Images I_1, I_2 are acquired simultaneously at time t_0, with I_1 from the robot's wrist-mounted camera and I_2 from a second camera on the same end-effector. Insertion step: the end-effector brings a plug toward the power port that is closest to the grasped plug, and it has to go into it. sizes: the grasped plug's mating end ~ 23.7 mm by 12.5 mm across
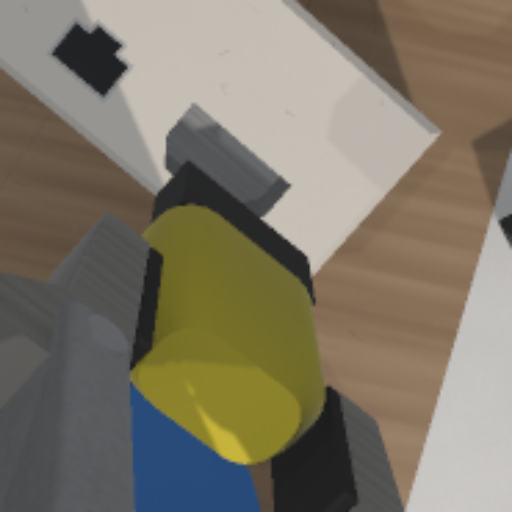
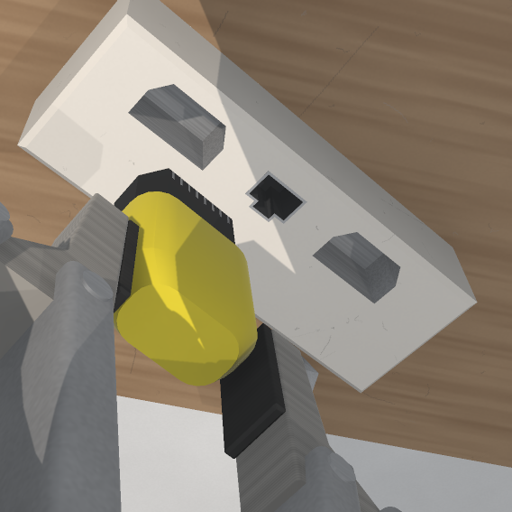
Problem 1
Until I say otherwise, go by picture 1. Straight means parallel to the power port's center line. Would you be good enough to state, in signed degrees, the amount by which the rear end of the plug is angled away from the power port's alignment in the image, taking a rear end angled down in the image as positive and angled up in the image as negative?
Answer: +8°

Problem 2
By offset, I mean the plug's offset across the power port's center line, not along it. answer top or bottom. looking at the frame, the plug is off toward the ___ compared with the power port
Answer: bottom
